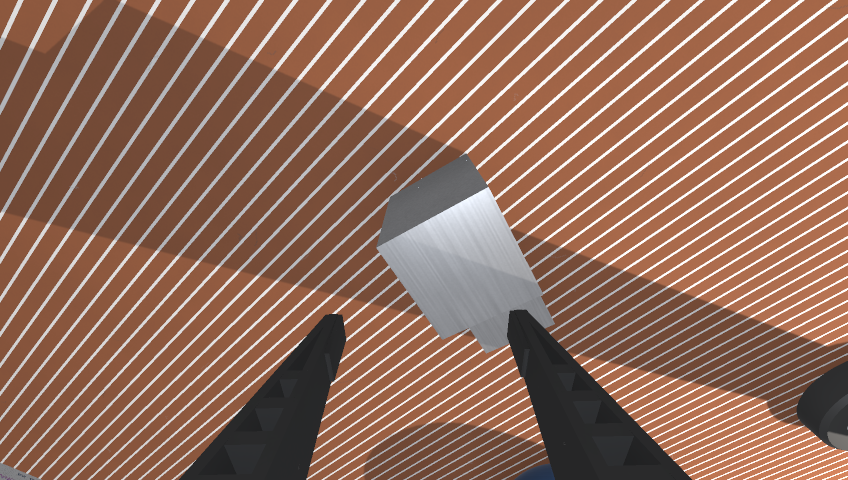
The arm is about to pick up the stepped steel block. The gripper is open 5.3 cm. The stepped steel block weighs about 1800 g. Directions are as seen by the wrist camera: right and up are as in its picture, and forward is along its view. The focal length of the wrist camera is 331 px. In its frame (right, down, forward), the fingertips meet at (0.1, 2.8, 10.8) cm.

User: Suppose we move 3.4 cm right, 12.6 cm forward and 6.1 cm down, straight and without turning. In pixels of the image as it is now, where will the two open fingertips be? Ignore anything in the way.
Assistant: (435, 366) and (510, 364)

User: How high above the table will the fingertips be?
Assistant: 1.1 cm

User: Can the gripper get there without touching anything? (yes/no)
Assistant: yes
